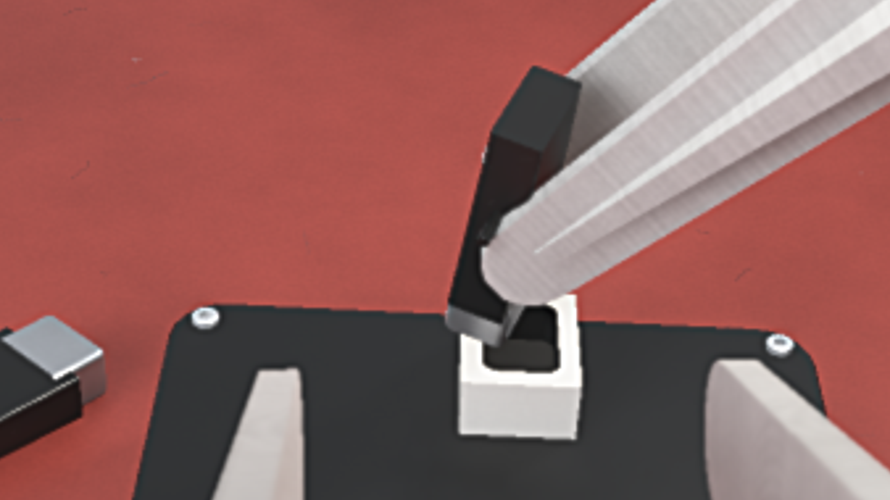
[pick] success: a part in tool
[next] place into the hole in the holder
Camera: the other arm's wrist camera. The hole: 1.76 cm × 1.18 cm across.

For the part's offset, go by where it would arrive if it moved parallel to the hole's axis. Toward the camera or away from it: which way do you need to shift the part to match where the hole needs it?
Toward

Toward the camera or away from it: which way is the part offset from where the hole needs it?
Away

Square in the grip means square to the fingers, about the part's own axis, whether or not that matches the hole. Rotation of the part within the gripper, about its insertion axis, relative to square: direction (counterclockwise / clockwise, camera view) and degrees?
clockwise, 19.5°

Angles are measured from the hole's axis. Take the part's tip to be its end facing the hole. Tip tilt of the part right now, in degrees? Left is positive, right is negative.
+6.7°

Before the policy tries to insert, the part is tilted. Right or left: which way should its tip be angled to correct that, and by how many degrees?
Right, 6.7 degrees

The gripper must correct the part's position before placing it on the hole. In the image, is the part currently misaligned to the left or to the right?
To the left

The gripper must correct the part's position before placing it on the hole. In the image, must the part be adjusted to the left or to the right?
To the right

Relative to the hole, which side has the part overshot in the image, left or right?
Left

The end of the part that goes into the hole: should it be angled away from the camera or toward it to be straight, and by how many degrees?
Toward the camera, 7.9°

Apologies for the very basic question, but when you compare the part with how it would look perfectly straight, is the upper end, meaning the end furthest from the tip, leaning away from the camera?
No

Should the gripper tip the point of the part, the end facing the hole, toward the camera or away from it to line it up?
Toward the camera

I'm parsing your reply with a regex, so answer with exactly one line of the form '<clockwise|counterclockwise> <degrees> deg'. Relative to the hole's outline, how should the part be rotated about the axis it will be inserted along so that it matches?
counterclockwise 19.9 deg

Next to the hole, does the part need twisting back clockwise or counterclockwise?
counterclockwise

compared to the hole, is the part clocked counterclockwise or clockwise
clockwise
